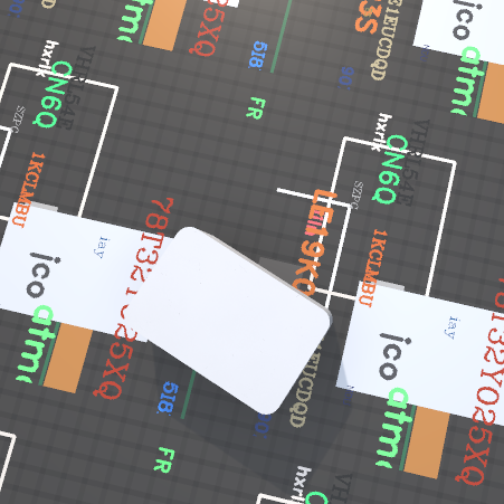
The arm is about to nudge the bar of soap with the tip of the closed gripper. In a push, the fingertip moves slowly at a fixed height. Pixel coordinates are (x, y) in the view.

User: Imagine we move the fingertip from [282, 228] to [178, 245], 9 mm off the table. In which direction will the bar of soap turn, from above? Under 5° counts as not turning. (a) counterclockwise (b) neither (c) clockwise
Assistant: a
